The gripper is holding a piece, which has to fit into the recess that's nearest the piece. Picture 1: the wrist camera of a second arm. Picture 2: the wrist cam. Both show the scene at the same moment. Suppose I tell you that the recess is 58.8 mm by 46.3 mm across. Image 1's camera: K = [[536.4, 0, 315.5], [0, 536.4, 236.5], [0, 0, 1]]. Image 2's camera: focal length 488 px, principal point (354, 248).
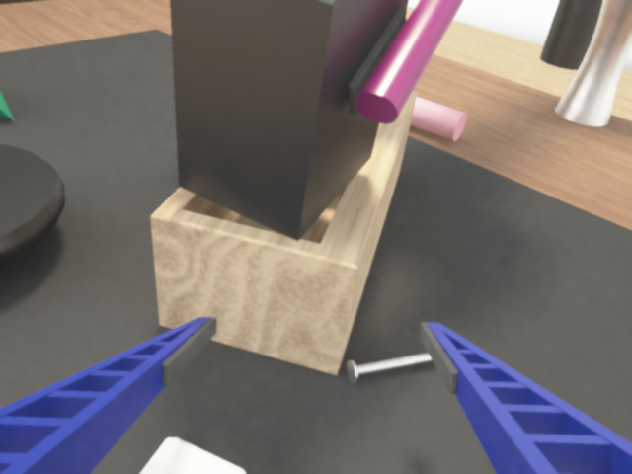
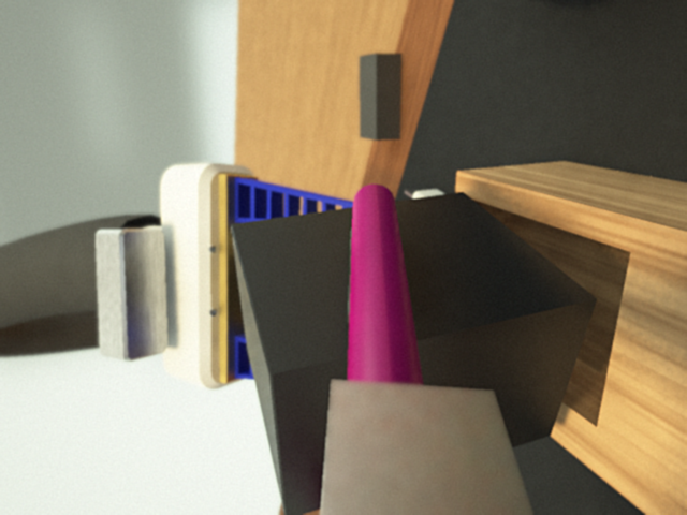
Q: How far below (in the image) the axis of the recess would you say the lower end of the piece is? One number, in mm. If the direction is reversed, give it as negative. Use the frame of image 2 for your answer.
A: 0

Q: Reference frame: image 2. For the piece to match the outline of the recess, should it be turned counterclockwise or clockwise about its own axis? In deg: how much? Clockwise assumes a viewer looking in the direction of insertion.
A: Counterclockwise, 11.8 degrees

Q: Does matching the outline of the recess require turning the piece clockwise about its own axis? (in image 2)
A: No

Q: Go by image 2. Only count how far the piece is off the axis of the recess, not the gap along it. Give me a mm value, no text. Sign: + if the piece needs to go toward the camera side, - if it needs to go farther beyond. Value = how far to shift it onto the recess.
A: 2

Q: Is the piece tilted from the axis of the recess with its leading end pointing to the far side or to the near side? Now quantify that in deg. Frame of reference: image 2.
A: Near side, 6.7 degrees

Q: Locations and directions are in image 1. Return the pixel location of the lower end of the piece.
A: (282, 172)

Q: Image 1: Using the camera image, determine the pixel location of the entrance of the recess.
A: (278, 183)

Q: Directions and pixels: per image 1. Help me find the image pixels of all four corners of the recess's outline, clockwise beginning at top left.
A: (247, 138), (357, 162), (320, 243), (181, 209)

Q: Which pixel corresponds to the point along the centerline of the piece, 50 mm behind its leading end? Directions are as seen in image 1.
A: (297, 30)

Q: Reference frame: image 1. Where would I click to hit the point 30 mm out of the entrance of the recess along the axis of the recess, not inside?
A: (285, 103)

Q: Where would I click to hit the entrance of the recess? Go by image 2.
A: (522, 297)

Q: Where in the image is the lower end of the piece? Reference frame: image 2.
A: (504, 303)

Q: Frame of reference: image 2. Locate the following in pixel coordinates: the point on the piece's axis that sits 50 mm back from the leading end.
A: (336, 340)

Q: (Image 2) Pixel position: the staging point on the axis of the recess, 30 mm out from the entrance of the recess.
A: (434, 317)

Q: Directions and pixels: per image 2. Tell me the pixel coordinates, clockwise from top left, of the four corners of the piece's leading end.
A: (464, 193), (596, 299), (551, 432), (448, 305)

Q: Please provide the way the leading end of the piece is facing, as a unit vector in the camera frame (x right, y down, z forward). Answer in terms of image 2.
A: [0.95, -0.16, 0.28]

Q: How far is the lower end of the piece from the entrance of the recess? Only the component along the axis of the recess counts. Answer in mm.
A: 6 mm

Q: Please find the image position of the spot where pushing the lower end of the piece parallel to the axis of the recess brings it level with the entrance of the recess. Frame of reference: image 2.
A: (519, 299)

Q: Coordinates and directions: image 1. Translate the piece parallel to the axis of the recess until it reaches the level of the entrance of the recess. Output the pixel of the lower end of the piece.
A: (280, 185)

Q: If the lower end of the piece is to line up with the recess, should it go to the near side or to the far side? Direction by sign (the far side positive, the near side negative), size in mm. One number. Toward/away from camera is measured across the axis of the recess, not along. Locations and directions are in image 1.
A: 1

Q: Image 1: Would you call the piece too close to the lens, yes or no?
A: Yes

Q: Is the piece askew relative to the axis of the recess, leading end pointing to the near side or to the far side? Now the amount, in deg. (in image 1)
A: Far side, 6.6 degrees

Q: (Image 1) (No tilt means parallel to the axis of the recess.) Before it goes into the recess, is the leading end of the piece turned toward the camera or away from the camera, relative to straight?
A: away
